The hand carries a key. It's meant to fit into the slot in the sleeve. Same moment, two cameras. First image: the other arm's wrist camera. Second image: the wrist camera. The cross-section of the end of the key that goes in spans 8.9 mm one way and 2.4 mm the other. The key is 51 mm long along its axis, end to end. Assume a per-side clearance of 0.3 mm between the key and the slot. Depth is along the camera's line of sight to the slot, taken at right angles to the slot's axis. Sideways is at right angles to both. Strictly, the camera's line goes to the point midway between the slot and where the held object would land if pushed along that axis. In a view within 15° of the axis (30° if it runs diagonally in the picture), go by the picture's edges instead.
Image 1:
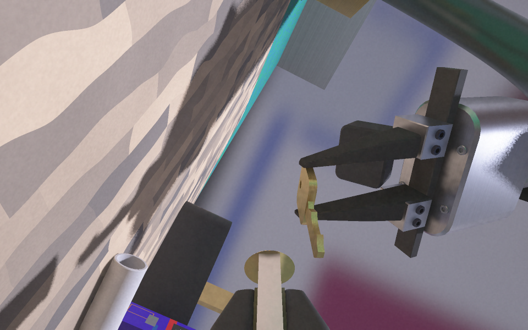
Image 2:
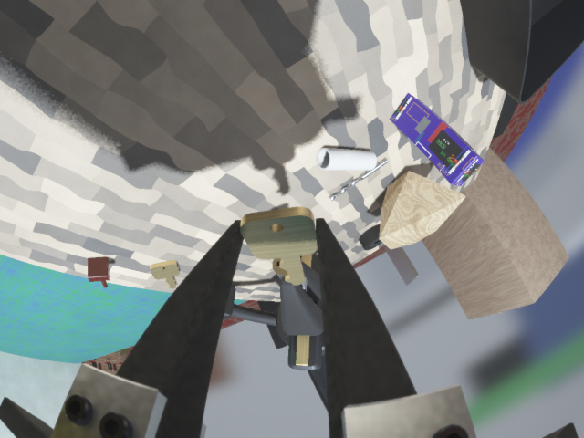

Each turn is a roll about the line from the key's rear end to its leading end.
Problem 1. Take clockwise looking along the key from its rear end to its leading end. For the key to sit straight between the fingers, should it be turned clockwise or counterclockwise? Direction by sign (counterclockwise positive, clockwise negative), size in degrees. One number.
-3.1
